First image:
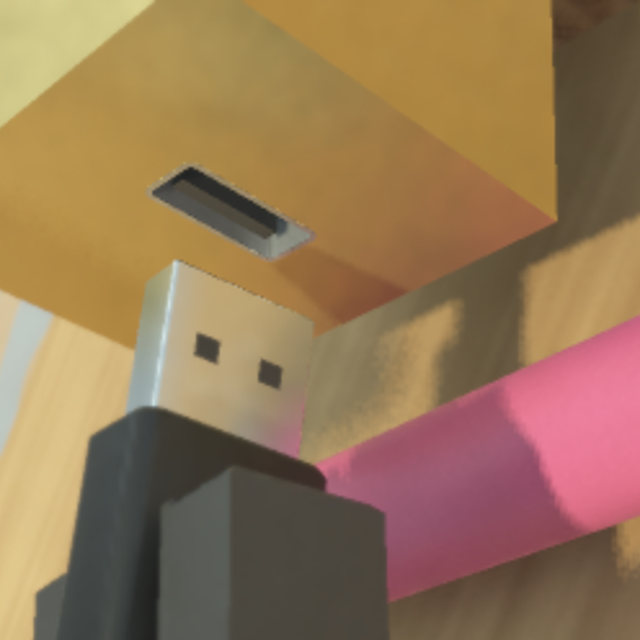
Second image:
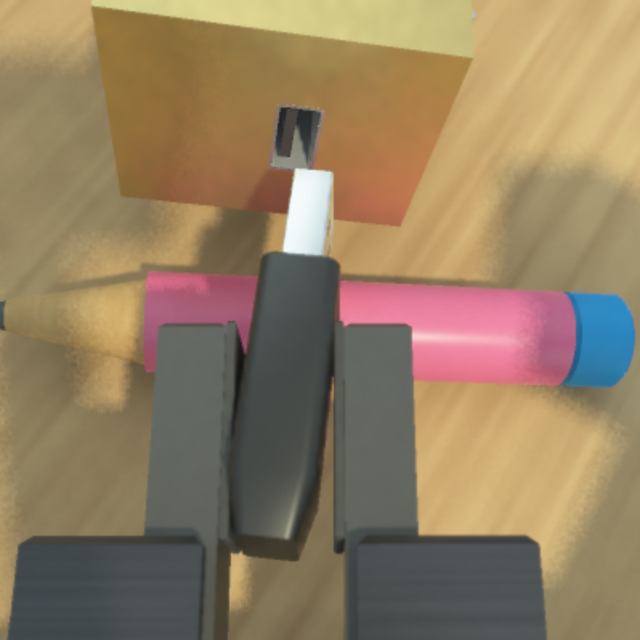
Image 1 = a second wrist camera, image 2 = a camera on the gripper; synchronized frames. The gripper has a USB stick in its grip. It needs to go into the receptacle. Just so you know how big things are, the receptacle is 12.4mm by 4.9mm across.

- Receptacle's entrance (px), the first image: (232, 214)
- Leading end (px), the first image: (232, 300)
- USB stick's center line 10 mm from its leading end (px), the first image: (214, 426)
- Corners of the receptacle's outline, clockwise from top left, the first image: (148, 192), (190, 164), (312, 235), (270, 259)
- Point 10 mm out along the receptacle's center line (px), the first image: (226, 330)
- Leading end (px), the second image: (314, 199)
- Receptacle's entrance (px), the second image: (295, 140)
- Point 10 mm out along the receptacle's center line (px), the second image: (291, 210)
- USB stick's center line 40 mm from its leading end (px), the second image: (270, 529)
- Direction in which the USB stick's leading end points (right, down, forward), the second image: [0.10, -0.92, 0.39]
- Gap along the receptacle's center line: 9.3 mm
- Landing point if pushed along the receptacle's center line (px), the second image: (318, 134)
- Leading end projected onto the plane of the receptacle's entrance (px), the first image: (238, 190)
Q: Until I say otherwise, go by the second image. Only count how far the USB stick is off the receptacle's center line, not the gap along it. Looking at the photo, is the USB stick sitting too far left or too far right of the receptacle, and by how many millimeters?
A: Too far right, 2.7 mm
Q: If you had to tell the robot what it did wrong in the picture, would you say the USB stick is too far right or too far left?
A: I'd say it's too far right.
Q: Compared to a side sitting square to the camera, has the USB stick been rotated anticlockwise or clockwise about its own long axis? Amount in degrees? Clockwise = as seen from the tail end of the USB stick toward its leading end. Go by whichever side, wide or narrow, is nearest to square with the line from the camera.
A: Anticlockwise, 5°
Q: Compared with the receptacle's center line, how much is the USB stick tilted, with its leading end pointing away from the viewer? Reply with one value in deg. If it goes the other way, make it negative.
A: 2
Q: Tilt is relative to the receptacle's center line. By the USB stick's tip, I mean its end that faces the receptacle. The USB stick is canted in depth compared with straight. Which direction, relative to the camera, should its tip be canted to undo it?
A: Toward the camera
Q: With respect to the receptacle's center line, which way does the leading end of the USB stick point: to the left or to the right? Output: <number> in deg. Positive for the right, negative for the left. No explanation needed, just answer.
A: 4
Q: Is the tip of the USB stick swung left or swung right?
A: It's swung right.
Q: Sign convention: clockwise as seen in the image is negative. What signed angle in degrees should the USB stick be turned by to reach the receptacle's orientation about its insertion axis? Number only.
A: -8
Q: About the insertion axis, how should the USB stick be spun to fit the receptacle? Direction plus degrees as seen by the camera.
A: CW 8°
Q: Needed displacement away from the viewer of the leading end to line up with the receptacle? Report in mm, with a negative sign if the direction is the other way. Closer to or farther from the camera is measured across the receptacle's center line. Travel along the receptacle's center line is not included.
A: 1.5
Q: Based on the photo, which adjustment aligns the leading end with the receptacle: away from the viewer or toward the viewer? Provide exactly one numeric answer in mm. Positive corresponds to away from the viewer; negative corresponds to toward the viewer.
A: 1.5
